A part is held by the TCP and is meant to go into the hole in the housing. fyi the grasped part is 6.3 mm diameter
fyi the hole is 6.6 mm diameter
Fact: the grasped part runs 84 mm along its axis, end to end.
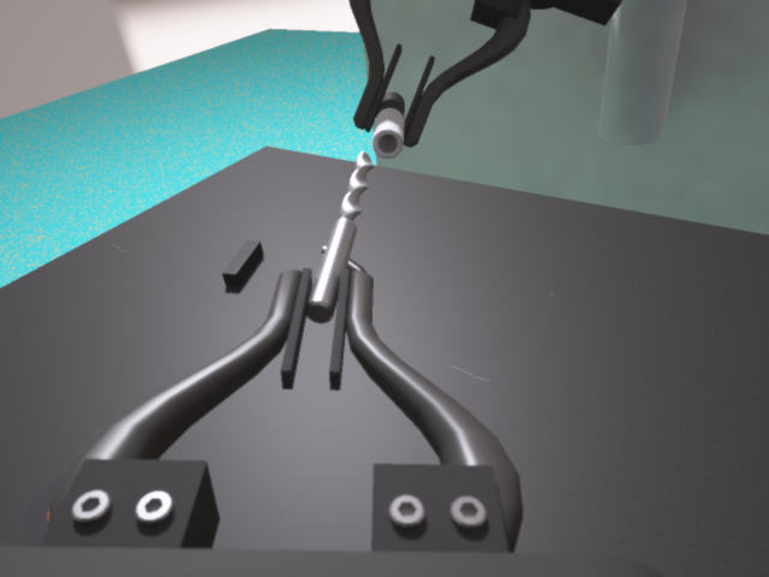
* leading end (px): (366, 159)
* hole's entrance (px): (387, 144)
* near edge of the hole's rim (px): (389, 135)
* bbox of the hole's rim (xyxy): [377, 135, 397, 154]
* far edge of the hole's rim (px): (386, 153)
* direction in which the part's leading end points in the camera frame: [0.09, -0.57, 0.82]
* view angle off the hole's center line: 21°
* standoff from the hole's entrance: 2.5 mm
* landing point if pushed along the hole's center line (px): (367, 156)
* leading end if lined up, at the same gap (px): (387, 147)
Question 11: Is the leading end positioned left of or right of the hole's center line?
left
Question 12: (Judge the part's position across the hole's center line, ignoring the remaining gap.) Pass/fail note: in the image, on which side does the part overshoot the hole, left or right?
Left
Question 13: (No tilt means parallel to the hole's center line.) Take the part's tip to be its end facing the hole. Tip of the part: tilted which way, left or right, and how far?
3° to the right
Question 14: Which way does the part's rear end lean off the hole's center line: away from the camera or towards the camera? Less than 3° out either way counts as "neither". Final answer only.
neither
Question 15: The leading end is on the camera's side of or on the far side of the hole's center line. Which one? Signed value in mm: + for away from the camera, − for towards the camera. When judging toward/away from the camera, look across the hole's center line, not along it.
5.3
